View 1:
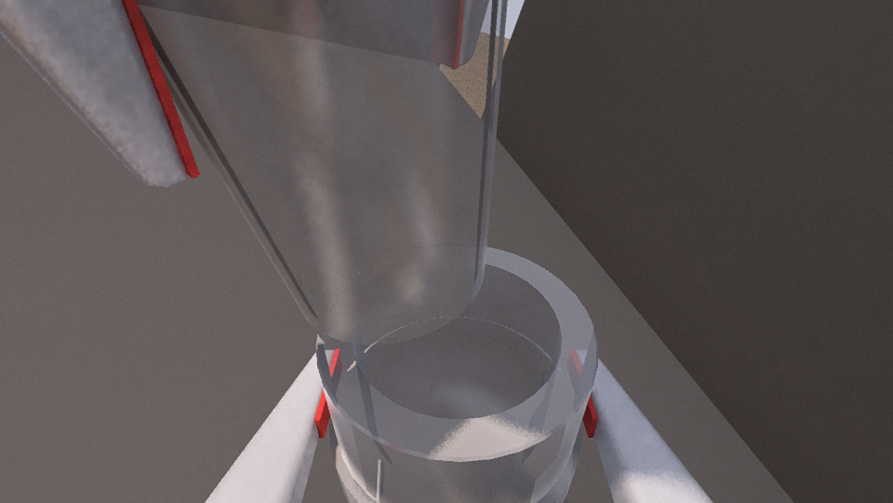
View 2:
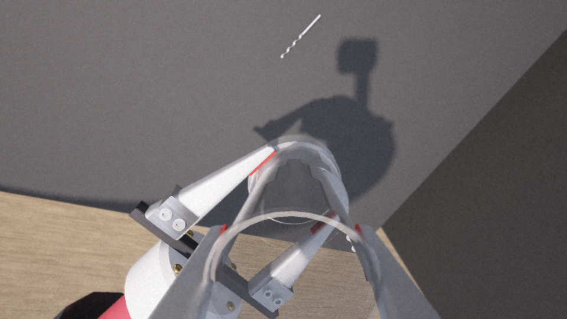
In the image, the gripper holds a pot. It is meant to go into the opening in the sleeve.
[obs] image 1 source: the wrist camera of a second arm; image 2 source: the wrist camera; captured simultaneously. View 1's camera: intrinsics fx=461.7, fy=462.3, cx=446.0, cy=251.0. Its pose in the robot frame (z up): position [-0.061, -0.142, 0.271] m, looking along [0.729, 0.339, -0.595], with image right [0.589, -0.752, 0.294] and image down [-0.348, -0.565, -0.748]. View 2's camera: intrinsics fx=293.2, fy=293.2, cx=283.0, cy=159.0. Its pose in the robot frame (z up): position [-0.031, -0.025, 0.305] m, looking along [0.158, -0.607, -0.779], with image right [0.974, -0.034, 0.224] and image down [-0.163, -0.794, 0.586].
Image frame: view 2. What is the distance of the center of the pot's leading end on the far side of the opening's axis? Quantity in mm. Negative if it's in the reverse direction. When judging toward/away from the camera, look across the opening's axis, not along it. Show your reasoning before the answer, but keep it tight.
View 2: leading end at (294, 194), opening at (298, 210)
View 1: leading end at (391, 271), opening at (456, 325)
Let g be the gap along the axis, d the offset away from view 2's camera, and s the offset to the right in view 2
s ≈ -1.0 mm
In view 2 it looks -6.8 mm out along the axis: 0.56 g + 0.83 d + 0.01 s = -6.8
In view 1 it looks 8.9 mm out along the axis: 0.68 g - 0.39 d + 0.62 s = 8.9
Solving: g = 6.7 mm, d = -12.7 mm
So: -12.7

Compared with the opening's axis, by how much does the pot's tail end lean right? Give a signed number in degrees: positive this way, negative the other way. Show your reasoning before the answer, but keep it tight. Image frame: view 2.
Leading end at (294, 194)
50 mm back along its center line: (292, 284)
If it were straight, that would be at (306, 292)
The difference has a component of 13.6 px left
At about 3.88 px/mm, that's 13.6 / 3.88 = 3.5 mm
Its tail end leans asin(3.5 / 50) = 4° that way, so its leading end points right
So: -4

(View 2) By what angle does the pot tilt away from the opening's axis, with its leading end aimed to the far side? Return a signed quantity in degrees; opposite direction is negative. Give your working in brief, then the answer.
Leading end at (294, 194)
50 mm back along its center line: (292, 284)
If it were straight, that would be at (306, 292)
The difference has a component of 9.1 px to the near side
At about 2.86 px/mm, that's 9.1 / 2.86 = 3.2 mm
Its tail end leans asin(3.2 / 50) = 4° that way, so its leading end points to the far side
So: 4

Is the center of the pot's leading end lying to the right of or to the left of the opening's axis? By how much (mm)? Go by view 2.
Left, 1.0 mm
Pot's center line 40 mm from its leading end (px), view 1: (333, 13)
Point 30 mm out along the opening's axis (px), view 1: (459, 164)
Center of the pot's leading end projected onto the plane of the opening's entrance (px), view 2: (293, 186)
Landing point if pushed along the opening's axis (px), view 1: (394, 299)
